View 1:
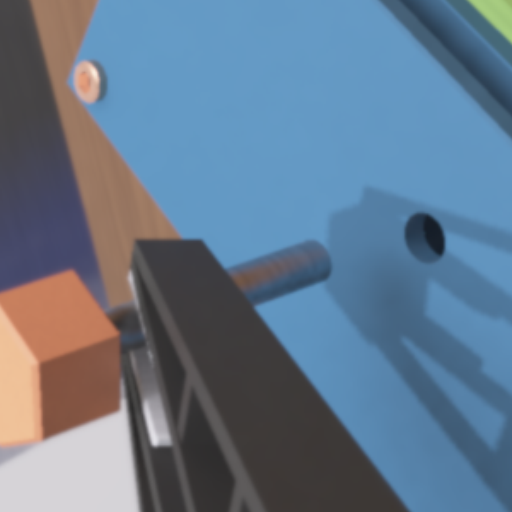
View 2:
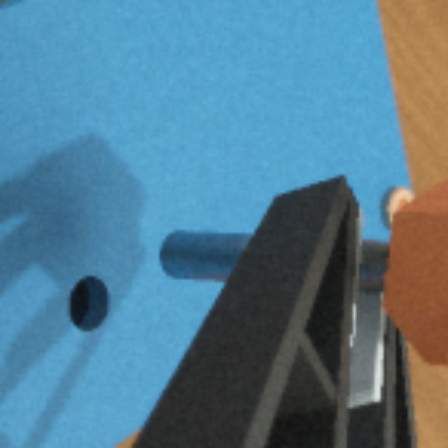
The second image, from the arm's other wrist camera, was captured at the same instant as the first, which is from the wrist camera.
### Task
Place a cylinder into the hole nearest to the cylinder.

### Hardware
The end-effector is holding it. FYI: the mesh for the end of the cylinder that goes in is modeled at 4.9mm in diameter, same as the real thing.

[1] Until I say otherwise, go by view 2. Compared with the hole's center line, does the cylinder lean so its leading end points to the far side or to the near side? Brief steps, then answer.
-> If it were straight, the cylinder would be seen about 48° from end-on
It's seen about 45° from end-on
Its rear end leans 48 - 45 = 3° to the near side, so its leading end points to the far side
Answer: far side
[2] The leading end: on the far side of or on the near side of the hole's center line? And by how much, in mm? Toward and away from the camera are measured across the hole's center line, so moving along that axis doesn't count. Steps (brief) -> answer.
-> View 2: leading end at (177, 254), hole at (89, 303)
View 1: leading end at (315, 260), hole at (424, 238)
Let g be the gap along the axis, d the offset away from view 2's camera, and s the offset downward in view 2
s ≈ -5.6 mm
In view 2 it looks 8.0 mm out along the axis: 0.7 g + 0.71 d + 0.02 s = 8.0
In view 1 it looks -1.0 mm across the axis (down is positive): -1.0 d - 0.04 s = -1.0
Solving: g = 10.3 mm, d = 1.2 mm
Answer: far side, 1.2 mm
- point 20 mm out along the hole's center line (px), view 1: (280, 281)
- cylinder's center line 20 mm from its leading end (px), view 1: (169, 312)
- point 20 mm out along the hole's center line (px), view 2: (239, 317)
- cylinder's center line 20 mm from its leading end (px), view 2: (332, 263)
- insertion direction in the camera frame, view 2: [-0.86, -0.02, 0.51]
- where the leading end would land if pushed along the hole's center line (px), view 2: (103, 249)
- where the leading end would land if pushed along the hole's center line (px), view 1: (384, 240)
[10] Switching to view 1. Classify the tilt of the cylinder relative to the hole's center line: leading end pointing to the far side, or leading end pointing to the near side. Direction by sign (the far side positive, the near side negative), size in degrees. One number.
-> 0
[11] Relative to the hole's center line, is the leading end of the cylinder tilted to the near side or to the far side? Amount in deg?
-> 0 degrees
